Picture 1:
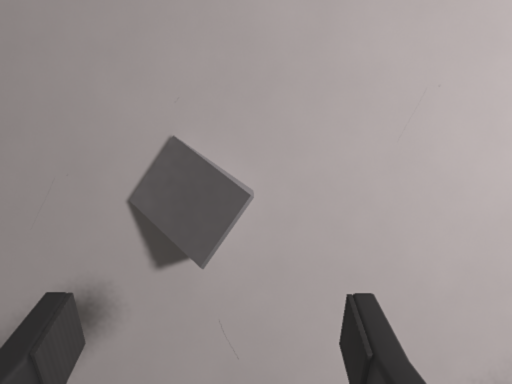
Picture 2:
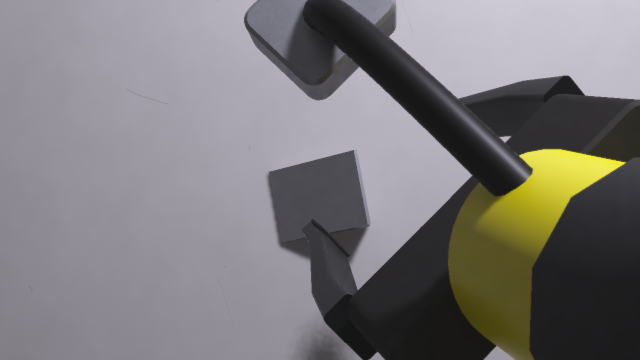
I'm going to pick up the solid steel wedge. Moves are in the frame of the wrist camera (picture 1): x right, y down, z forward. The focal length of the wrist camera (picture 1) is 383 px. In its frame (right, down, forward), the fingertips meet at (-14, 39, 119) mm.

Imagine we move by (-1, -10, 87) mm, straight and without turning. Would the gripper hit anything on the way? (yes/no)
no

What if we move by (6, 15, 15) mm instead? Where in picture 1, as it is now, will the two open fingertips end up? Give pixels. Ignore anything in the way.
(115, 347) and (348, 348)

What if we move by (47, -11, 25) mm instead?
(238, 266) and (453, 267)

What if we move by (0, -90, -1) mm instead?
(78, 23) and (343, 27)

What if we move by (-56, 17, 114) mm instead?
(73, 284) and (207, 284)

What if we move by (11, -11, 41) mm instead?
(151, 259) and (345, 260)

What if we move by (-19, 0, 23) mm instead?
(55, 297) and (275, 298)
